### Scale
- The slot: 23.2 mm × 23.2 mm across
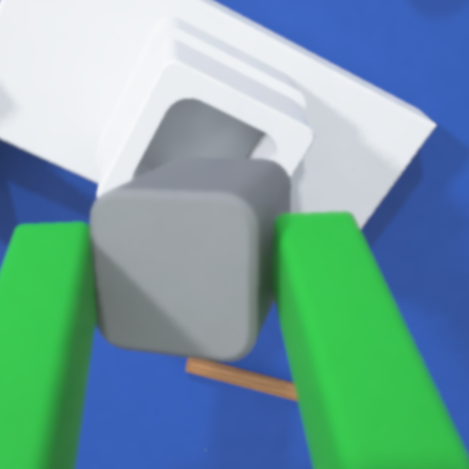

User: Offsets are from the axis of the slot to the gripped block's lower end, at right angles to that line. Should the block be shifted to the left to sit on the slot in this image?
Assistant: Yes

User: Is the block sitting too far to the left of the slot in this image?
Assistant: No

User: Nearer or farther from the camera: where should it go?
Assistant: nearer

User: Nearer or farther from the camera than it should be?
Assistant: farther

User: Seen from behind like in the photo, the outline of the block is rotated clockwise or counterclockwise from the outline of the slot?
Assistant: counterclockwise

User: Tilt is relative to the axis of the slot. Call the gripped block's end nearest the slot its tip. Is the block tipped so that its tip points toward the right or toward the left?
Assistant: Its tip points toward the right.

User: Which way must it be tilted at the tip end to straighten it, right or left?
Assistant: left

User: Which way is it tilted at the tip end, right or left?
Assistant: right

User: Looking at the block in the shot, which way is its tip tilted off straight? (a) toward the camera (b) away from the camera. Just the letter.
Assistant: b

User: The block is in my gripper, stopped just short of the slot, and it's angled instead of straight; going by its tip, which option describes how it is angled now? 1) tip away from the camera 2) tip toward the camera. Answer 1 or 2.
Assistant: 1
